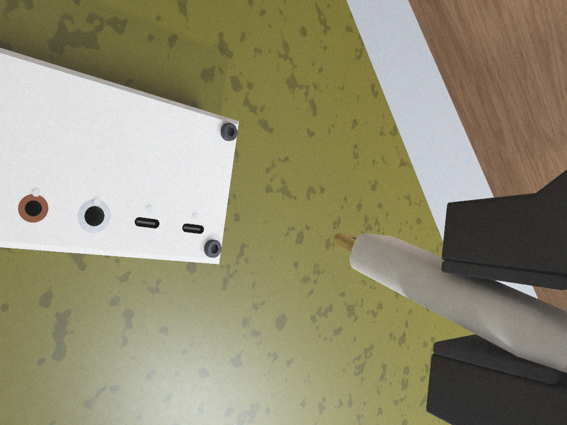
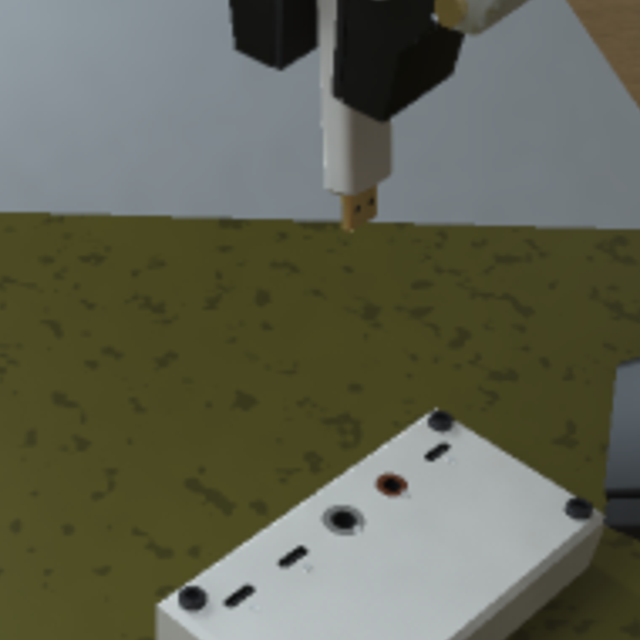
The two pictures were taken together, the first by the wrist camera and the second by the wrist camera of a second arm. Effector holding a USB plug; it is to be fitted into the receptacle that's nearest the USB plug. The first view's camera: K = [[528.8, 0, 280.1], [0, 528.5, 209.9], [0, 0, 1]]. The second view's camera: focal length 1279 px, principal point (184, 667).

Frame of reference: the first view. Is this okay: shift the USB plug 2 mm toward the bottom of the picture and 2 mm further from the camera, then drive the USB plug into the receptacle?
No. Tilt the USB plug's back end 14 deg toward the top of the picture, pivoting on its leading end. Then make that move, and guide it straight in.
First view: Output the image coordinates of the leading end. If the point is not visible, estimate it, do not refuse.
(347, 239)
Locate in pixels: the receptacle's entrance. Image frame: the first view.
(147, 222)
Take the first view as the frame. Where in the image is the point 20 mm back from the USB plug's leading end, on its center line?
(427, 278)
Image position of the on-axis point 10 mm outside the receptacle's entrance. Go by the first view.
(162, 225)
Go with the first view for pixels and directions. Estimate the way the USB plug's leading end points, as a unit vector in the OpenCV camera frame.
[-0.59, -0.29, 0.76]
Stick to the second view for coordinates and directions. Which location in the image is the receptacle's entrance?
(293, 557)
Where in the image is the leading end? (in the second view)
(359, 222)
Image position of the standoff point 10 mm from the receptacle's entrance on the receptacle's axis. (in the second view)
(297, 526)
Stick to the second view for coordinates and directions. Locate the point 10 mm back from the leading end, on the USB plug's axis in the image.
(358, 164)
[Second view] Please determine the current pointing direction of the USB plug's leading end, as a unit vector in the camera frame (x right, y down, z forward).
[0.11, 0.76, 0.64]
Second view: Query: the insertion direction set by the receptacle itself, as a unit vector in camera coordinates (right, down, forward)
[-0.03, 0.62, 0.78]
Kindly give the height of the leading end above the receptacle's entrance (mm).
86 mm
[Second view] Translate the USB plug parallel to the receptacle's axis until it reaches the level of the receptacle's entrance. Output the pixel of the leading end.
(306, 559)
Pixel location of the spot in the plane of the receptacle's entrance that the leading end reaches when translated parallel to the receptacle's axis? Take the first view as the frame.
(143, 214)
